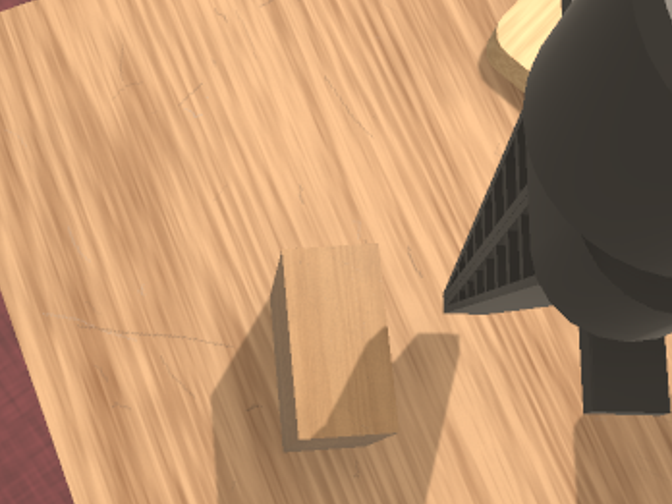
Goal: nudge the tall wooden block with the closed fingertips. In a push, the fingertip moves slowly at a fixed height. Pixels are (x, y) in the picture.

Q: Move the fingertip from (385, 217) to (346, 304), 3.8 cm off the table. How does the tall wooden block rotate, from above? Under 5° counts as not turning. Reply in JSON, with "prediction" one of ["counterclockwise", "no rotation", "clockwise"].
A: {"prediction": "no rotation"}
